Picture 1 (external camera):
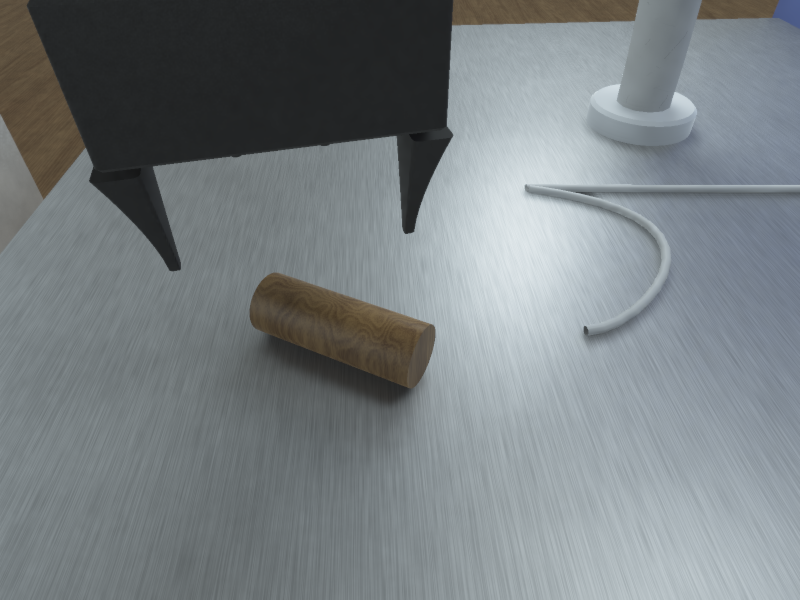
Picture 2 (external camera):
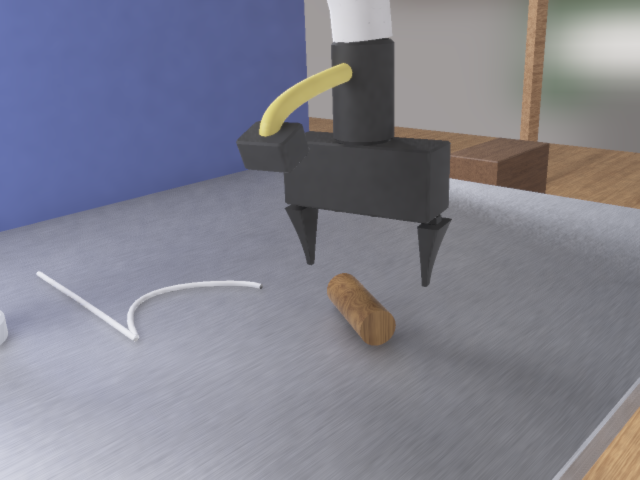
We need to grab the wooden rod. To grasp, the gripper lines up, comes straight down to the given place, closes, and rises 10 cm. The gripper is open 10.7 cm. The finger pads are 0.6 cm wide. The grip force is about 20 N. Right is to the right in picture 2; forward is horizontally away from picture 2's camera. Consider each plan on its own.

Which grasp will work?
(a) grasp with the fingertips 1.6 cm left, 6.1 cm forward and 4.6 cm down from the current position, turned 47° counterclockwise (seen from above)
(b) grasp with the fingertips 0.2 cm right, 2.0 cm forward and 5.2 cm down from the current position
(a)

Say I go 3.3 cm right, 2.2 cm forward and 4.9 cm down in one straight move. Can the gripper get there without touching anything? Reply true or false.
false

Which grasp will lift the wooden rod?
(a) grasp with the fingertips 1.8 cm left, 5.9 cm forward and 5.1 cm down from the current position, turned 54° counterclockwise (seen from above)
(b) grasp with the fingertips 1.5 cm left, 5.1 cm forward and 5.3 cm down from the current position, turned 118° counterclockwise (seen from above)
(a)

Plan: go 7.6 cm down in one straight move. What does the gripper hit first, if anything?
The table

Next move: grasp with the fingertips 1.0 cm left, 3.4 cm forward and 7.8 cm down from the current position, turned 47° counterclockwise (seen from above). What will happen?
A finger hits the table on the way in.

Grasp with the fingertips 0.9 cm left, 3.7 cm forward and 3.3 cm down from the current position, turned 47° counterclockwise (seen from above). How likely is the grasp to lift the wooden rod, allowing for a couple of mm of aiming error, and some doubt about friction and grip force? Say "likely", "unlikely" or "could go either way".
could go either way
